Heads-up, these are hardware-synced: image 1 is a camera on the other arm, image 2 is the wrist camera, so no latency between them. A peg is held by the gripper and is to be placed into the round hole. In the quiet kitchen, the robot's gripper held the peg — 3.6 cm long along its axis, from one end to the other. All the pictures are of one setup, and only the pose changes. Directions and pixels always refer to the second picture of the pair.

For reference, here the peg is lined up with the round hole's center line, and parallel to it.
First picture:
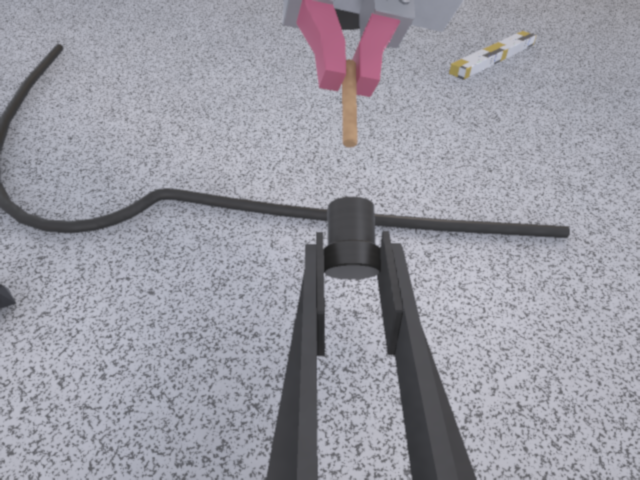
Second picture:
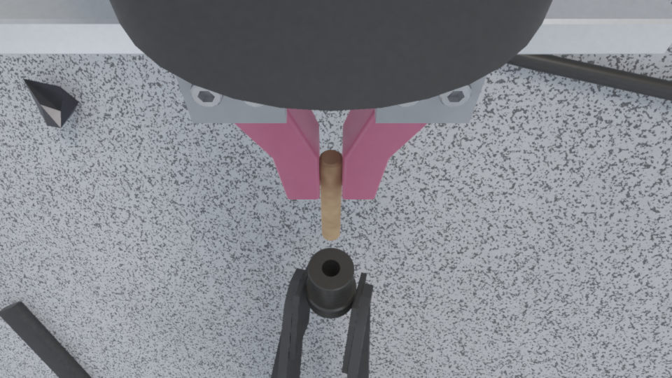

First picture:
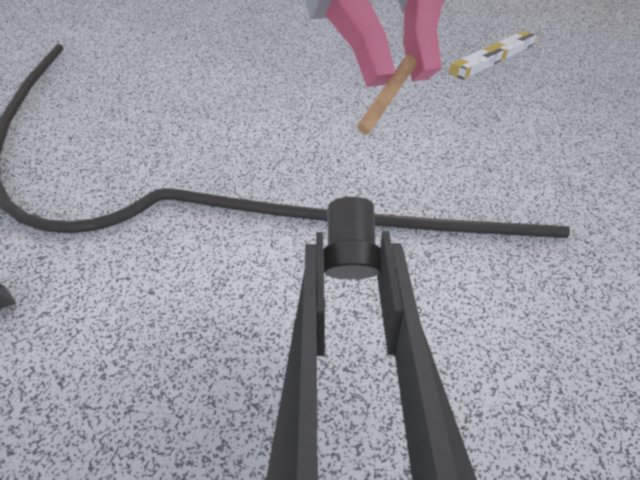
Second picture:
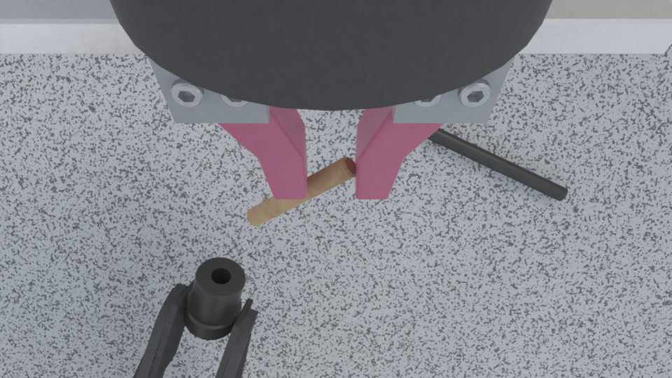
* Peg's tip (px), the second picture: [252, 218]

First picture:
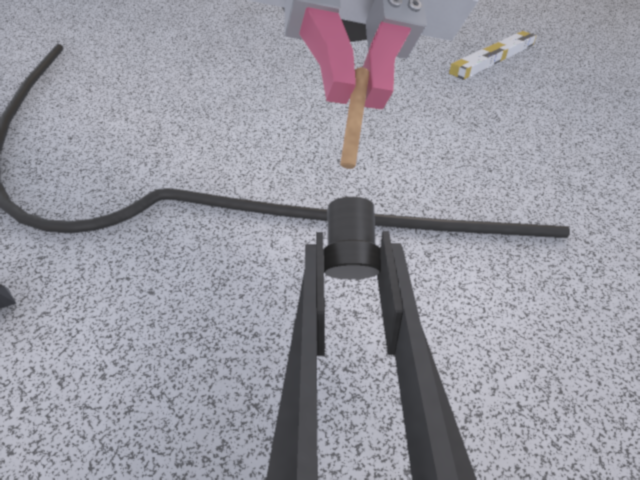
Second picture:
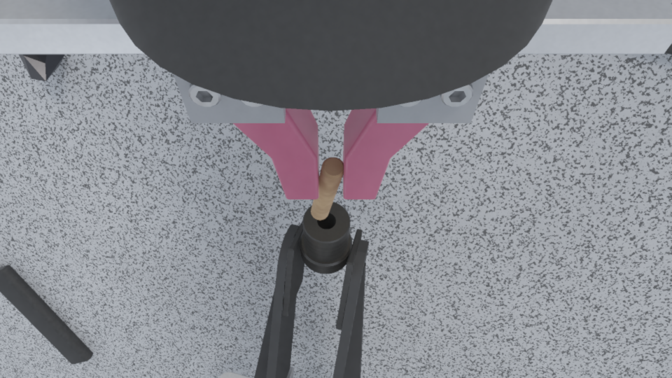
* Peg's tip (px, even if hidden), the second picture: [319, 211]
